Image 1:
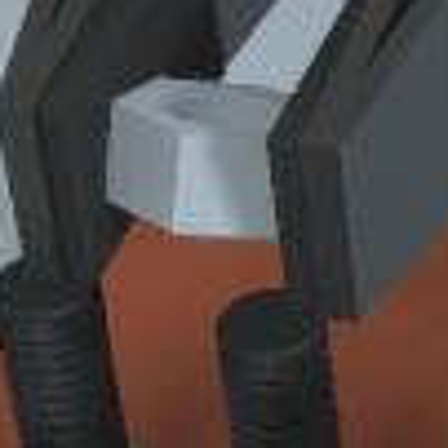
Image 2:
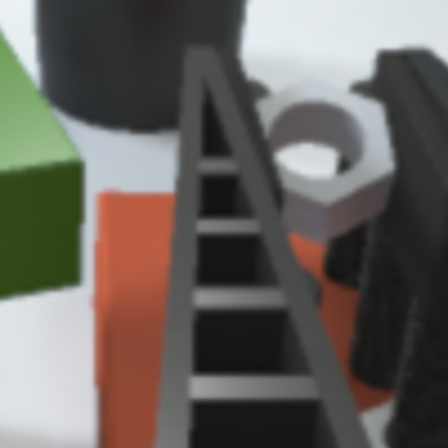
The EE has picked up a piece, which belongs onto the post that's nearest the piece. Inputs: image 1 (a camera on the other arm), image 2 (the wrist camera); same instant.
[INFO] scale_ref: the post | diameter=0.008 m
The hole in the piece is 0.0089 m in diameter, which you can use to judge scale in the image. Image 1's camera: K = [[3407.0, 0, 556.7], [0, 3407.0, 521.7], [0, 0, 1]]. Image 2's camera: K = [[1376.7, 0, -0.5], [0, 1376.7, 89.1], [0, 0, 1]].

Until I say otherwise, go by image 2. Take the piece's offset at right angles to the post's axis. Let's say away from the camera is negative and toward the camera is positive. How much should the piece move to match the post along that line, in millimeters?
+2.5 mm
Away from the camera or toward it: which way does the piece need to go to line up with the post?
toward
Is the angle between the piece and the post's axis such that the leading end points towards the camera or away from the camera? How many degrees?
22° away
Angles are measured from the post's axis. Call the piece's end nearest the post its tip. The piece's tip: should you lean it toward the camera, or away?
toward
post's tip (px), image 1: (270, 320)
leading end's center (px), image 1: (215, 208)
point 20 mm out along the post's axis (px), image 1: (239, 75)
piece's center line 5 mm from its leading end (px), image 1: (223, 135)
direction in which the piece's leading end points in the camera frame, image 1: [-0.14, 0.92, 0.37]
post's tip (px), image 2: (282, 282)
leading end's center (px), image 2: (310, 181)
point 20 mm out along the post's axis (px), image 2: (304, 107)
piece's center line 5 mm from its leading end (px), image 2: (315, 149)
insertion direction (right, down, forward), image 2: [0.00, 0.87, 0.50]
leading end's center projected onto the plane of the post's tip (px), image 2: (298, 269)
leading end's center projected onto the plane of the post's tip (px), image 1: (232, 334)
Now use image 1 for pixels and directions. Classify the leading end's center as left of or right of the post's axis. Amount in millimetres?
2.7 mm left
